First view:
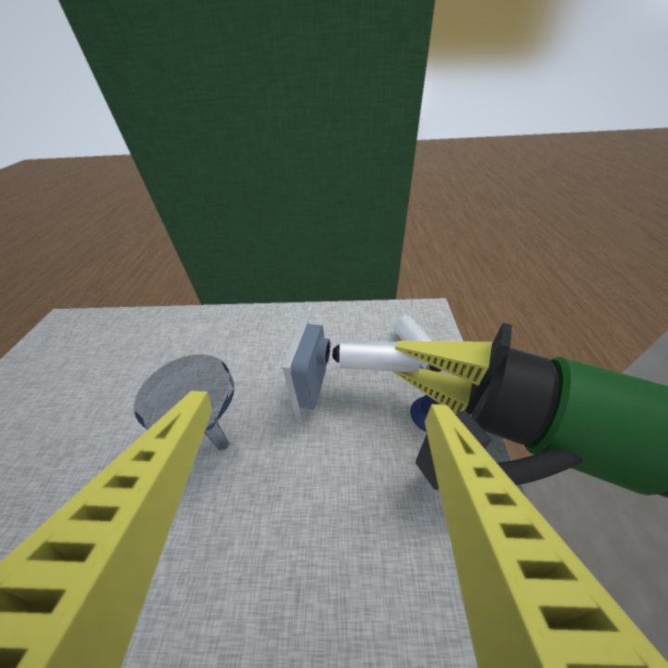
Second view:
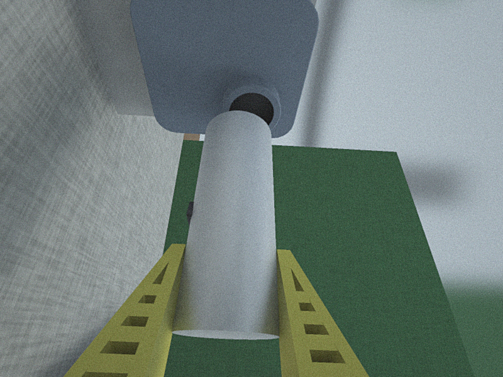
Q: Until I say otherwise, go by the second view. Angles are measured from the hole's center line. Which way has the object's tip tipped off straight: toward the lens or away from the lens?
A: Toward the lens, by 6°.
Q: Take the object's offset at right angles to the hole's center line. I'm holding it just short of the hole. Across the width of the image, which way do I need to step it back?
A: To the right.
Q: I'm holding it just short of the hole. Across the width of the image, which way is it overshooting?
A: To the left.
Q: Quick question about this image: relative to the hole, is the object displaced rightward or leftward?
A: It's displaced leftward.
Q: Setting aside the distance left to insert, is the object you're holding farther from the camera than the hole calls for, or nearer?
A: Farther
